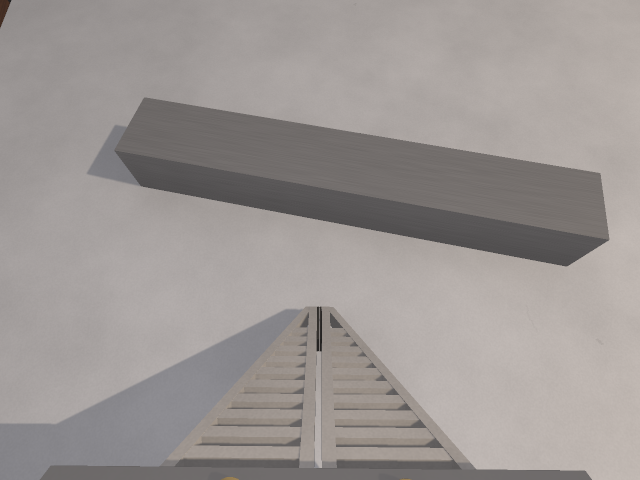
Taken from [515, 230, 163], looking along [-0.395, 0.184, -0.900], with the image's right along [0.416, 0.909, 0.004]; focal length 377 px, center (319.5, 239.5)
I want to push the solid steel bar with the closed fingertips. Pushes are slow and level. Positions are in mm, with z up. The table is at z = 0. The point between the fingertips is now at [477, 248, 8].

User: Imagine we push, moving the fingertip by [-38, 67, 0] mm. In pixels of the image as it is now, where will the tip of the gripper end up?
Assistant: [411, 186]

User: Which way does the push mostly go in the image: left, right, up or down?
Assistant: up

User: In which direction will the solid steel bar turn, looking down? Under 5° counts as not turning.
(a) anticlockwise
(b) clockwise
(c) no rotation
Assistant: a

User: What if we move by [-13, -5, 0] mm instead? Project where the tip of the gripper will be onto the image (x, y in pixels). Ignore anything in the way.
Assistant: [295, 289]

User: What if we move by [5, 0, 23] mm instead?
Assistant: [325, 308]
